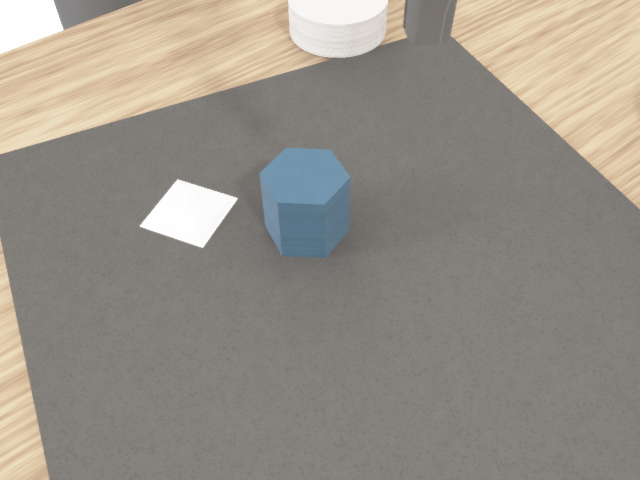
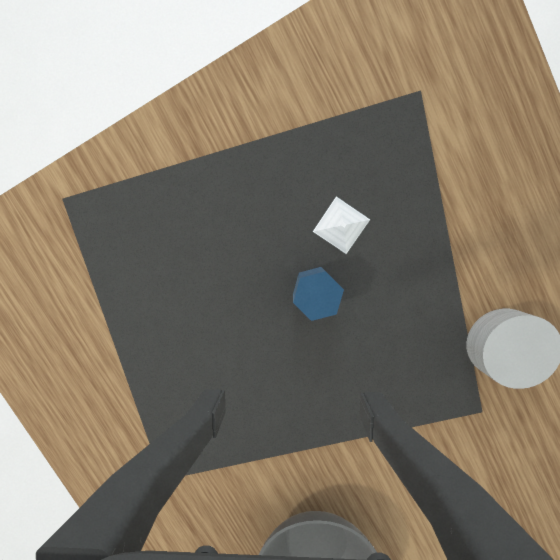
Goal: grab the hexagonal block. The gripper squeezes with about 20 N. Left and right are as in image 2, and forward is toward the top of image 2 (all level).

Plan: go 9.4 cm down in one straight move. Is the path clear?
Yes.
